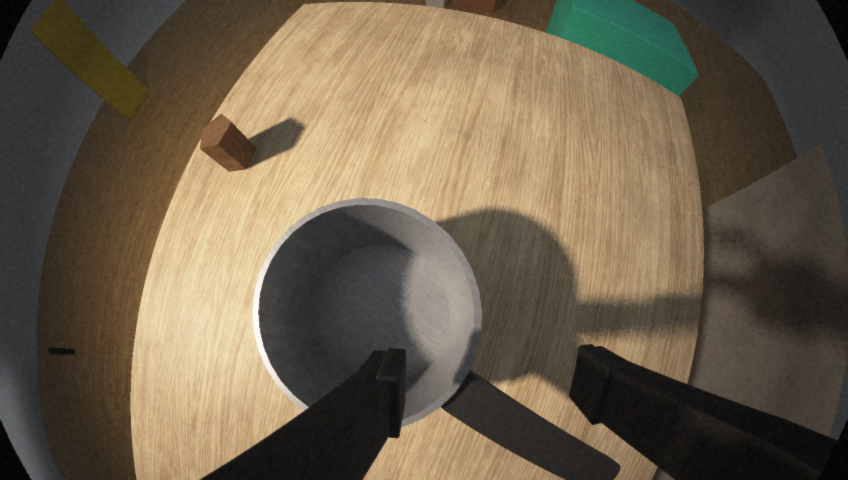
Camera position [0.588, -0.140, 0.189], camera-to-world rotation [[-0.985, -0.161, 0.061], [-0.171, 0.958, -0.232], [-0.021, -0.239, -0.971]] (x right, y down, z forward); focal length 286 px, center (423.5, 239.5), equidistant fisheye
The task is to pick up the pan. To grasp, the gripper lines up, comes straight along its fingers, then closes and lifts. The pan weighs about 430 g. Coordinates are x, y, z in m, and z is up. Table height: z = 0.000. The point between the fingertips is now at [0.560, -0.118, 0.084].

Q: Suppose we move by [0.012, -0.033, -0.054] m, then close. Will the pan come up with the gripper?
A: Yes.

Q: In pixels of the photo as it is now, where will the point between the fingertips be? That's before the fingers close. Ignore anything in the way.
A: [462, 295]

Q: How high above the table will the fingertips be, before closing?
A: 0.029 m
